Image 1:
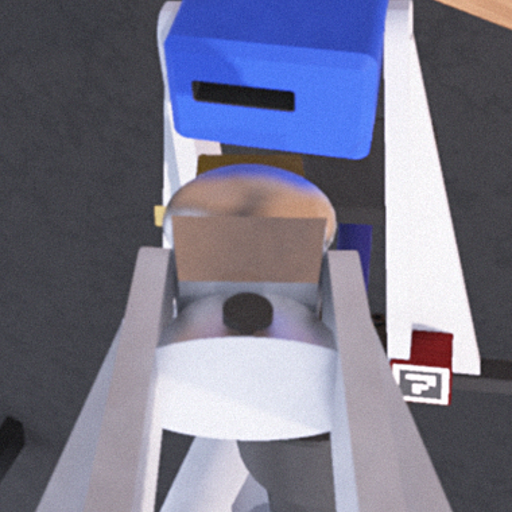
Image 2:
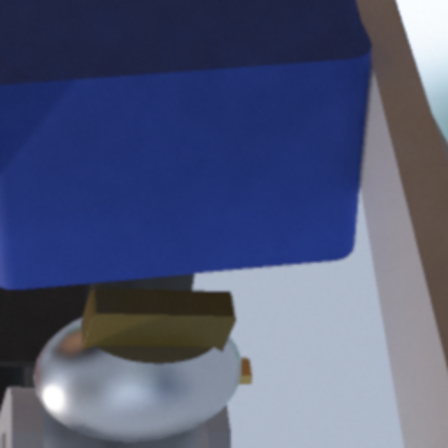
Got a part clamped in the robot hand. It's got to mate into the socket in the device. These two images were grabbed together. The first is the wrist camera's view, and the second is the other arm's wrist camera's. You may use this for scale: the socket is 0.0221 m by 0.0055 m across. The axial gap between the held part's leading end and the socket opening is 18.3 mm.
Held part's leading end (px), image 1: (249, 163)
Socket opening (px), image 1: (243, 96)
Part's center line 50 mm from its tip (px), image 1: (247, 338)
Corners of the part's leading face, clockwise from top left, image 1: (200, 153), (299, 155), (298, 172), (200, 170)
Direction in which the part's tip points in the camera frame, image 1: [0.03, -0.56, 0.83]
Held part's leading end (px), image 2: (165, 302)
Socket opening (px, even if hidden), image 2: (200, 192)
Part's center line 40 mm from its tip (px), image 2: (114, 439)
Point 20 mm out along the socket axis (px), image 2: (200, 301)
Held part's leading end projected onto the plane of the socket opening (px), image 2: (163, 202)
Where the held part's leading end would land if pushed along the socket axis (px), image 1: (266, 103)
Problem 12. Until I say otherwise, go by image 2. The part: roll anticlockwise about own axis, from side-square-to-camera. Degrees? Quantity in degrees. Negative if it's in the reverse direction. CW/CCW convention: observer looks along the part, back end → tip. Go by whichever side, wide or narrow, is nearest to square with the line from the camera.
-24
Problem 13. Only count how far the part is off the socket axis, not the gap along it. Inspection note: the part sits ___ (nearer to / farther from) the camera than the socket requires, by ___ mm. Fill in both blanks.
Nearer to, 1.8 mm
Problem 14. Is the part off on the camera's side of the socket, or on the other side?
the camera's side
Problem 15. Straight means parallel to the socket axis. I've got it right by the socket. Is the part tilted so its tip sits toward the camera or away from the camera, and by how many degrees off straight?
Tip toward the camera, 11°
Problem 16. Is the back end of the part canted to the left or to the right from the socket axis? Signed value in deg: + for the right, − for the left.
-13
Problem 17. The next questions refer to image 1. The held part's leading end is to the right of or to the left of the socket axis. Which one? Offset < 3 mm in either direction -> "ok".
Right
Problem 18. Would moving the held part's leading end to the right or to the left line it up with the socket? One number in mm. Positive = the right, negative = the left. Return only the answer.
-5.3
